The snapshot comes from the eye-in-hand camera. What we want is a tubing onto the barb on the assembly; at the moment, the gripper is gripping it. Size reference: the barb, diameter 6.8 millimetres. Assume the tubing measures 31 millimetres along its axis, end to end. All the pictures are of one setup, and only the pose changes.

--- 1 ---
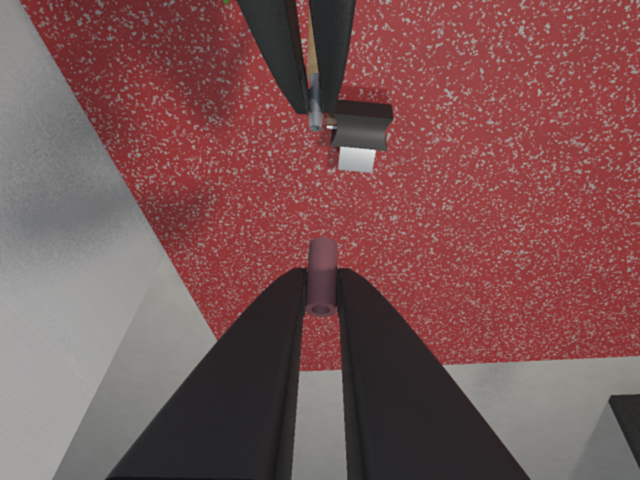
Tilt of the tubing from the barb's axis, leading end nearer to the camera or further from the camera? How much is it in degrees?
18° further
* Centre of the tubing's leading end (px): (323, 245)
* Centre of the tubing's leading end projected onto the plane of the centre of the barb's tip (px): (324, 138)

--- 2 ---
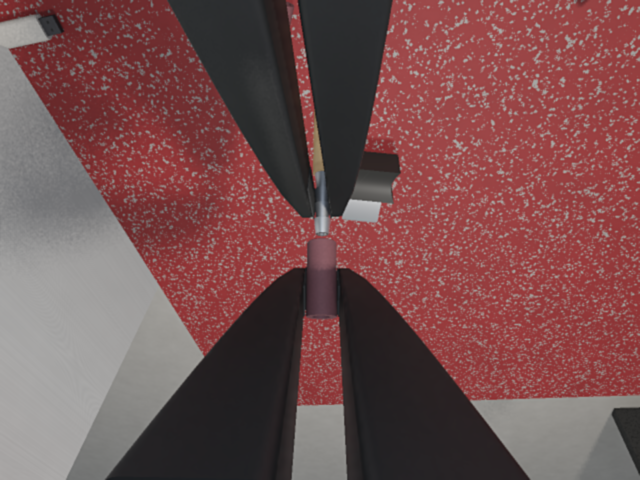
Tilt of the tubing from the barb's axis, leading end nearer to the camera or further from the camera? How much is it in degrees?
1° further
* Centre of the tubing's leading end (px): (321, 242)
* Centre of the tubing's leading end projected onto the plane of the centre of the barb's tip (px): (321, 236)

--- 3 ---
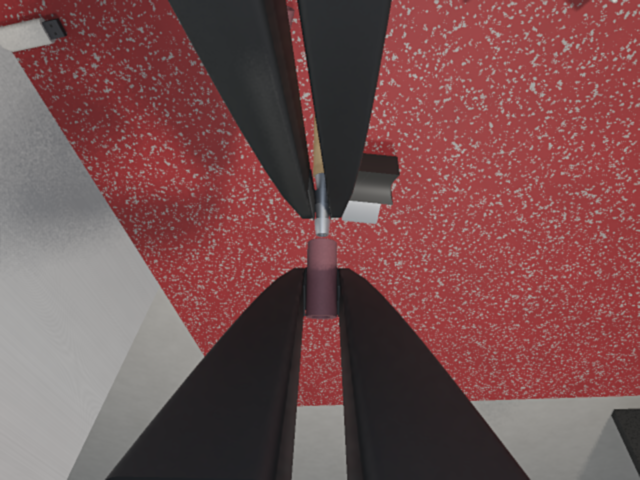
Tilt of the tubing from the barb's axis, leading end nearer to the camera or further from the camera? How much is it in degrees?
0°
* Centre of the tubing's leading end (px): (322, 242)
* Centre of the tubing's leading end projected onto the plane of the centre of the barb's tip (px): (322, 234)
